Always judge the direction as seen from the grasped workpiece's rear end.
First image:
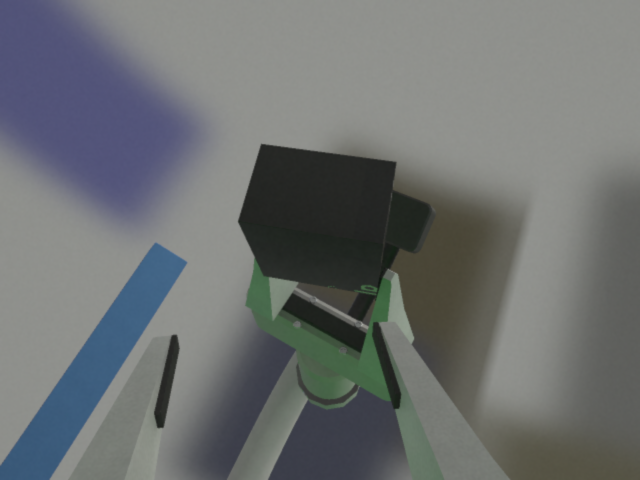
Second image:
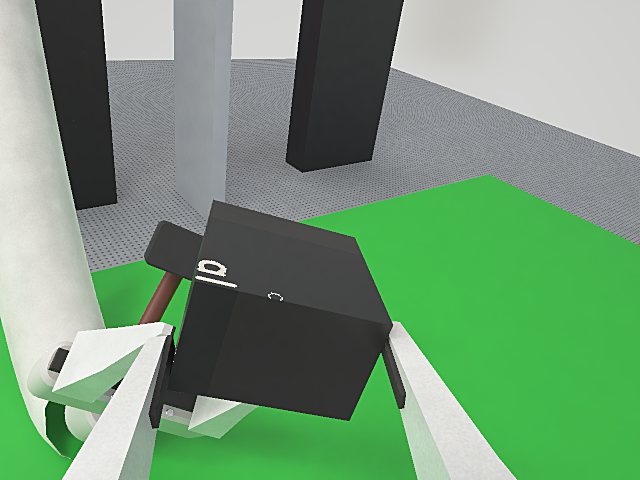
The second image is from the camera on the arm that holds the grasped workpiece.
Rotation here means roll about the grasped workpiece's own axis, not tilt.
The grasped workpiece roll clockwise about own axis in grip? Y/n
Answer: Yes
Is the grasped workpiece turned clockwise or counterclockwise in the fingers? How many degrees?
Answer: 19° clockwise
